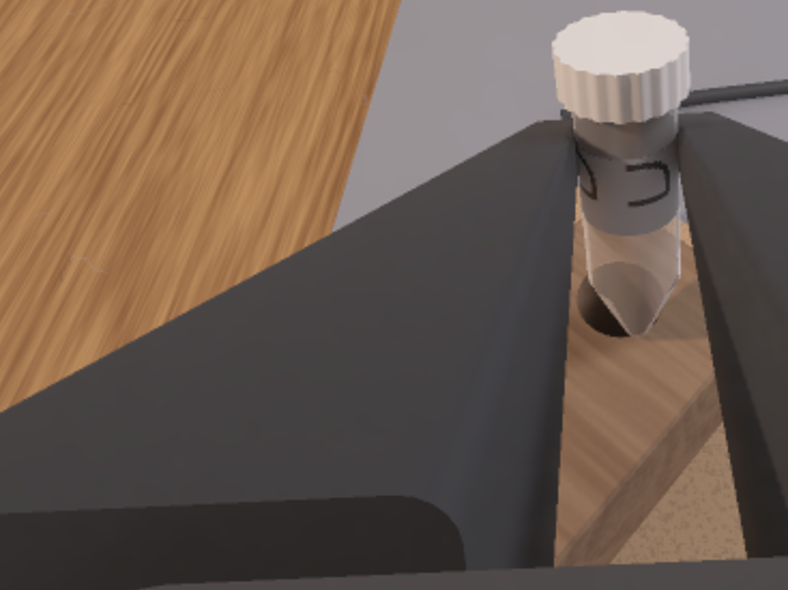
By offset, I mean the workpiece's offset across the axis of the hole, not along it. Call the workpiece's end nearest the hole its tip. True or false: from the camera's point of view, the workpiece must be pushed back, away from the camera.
True
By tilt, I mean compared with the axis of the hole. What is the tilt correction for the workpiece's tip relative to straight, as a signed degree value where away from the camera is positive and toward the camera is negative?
+12°
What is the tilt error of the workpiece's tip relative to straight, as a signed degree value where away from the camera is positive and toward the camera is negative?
-12°
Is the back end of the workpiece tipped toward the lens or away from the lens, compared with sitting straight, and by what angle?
Away from the lens, 12°
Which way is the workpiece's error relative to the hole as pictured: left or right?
Right
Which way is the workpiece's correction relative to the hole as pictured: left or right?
Left
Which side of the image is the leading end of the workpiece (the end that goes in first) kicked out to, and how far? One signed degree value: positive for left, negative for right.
-4°
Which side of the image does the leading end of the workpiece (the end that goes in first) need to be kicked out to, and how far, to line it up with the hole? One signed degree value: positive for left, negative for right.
4°
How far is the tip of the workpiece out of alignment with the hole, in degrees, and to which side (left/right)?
4 degrees, right
